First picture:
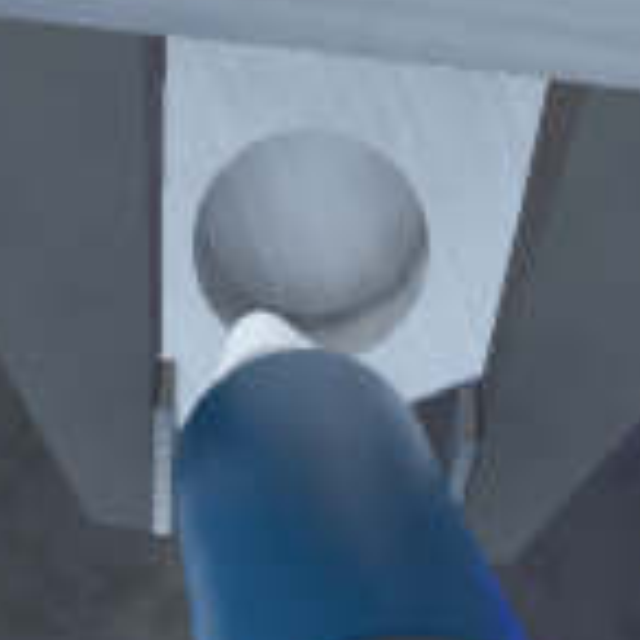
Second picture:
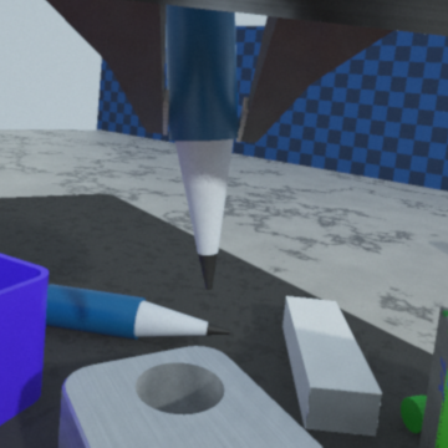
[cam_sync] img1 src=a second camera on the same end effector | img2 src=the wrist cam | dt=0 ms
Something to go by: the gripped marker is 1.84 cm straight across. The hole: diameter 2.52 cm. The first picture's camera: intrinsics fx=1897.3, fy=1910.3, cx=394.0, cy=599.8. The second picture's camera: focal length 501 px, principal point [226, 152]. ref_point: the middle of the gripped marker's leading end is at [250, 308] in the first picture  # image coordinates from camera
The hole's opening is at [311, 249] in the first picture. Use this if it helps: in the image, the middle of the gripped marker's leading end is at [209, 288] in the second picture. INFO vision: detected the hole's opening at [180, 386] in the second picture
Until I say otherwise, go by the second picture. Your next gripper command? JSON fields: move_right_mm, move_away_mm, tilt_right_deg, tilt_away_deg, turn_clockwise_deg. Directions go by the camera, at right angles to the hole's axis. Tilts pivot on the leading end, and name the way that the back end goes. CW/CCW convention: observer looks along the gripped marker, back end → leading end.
{"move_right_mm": -5.4, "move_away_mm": 0.7, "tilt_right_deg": 7, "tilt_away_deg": 0, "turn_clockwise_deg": 0}

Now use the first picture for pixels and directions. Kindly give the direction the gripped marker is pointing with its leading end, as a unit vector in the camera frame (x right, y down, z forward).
[-0.15, -0.42, 0.90]

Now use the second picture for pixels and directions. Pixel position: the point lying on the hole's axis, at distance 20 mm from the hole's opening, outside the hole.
[186, 319]

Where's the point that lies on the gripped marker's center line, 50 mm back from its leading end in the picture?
[203, 106]

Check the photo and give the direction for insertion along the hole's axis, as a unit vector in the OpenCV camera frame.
[-0.10, 0.99, 0.11]

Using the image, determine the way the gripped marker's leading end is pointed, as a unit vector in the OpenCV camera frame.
[0.03, 0.99, 0.11]

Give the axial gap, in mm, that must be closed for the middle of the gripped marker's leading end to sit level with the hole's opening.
29.6 mm

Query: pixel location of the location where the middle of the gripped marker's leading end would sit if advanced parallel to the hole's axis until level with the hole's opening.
[199, 389]

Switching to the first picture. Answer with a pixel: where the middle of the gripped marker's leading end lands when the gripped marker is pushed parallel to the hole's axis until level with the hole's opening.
[261, 235]
